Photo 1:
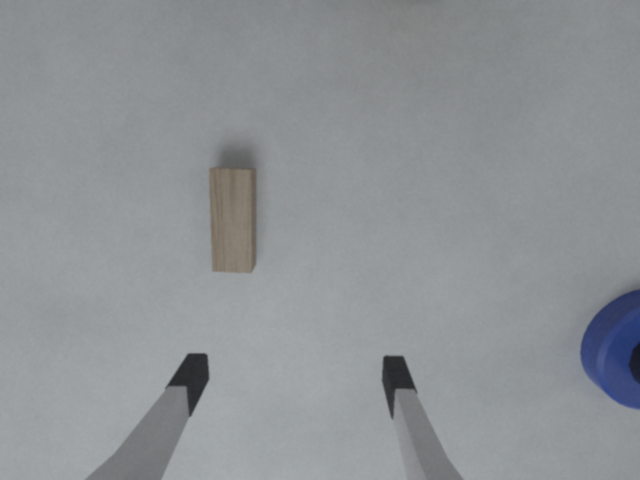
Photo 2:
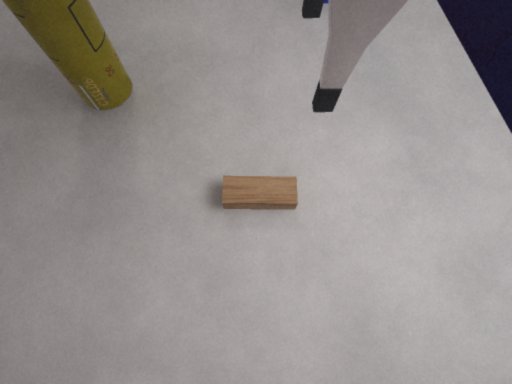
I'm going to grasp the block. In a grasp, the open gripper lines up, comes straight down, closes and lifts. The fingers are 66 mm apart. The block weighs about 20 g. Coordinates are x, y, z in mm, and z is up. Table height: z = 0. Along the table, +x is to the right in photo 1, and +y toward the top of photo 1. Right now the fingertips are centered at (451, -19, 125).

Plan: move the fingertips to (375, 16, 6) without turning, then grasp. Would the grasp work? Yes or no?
No

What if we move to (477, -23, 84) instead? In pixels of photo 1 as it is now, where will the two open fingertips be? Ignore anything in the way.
(287, 326) and (421, 327)
